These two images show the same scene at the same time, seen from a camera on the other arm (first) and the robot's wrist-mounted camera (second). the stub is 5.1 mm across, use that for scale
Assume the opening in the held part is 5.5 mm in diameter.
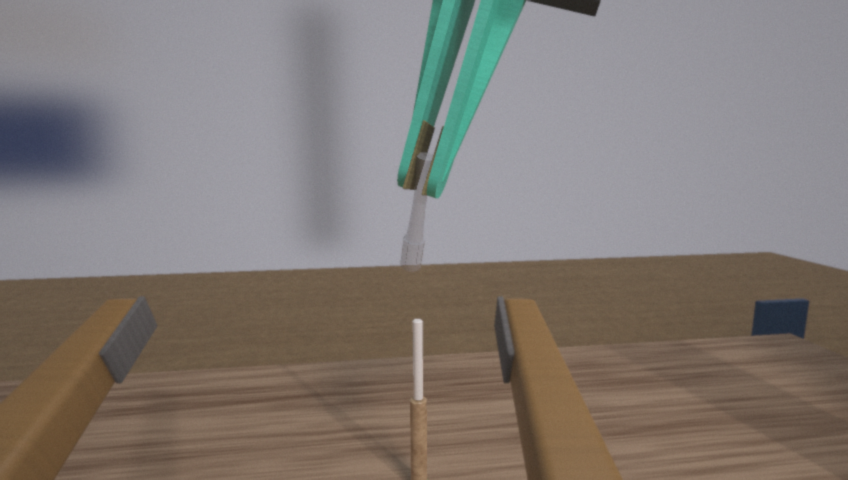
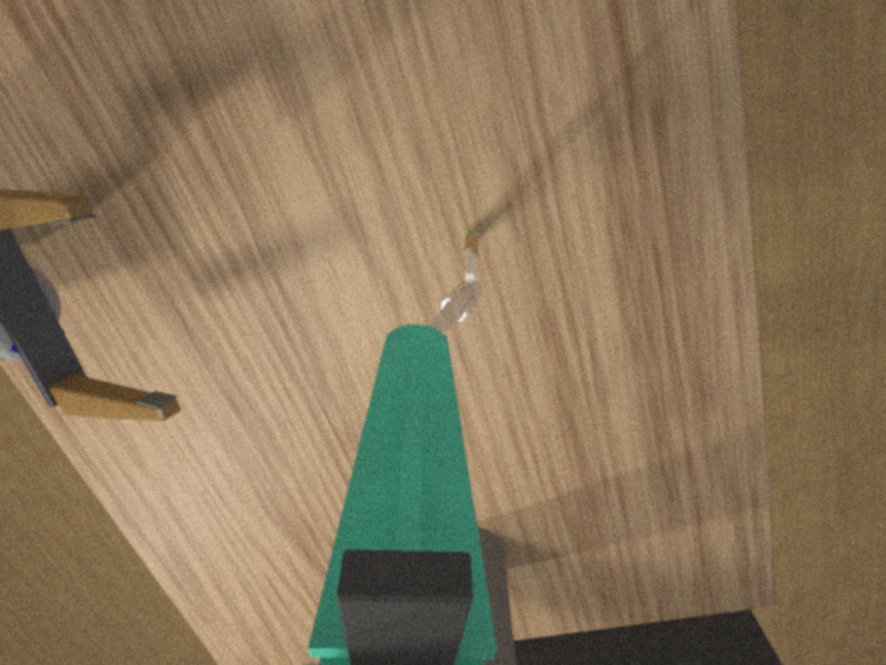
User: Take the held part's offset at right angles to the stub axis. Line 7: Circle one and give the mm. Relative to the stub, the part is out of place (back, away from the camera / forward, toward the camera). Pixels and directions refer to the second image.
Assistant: Forward, toward the camera, 3.4 mm
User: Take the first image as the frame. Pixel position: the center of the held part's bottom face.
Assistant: (410, 265)
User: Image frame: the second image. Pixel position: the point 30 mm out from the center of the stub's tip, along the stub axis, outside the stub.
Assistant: (469, 298)
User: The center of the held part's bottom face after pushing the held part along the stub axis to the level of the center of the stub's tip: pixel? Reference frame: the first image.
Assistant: (411, 319)
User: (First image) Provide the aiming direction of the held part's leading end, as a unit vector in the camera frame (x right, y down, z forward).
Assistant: [-0.13, 0.82, 0.55]
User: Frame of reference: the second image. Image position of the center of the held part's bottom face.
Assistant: (470, 289)
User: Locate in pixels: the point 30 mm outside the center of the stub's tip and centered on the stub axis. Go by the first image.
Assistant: (416, 263)
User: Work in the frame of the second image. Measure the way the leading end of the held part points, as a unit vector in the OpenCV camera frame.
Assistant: [0.43, -0.52, 0.73]
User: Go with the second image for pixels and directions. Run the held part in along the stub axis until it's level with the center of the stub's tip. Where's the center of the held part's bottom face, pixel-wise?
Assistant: (470, 270)
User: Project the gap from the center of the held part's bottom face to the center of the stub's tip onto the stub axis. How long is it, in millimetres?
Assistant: 28.9 mm
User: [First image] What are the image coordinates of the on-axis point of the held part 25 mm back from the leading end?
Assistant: (416, 224)
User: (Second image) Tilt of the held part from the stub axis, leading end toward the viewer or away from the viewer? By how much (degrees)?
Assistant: 13° toward
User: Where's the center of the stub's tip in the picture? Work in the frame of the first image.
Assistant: (417, 320)
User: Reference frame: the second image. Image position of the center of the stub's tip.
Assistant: (470, 277)
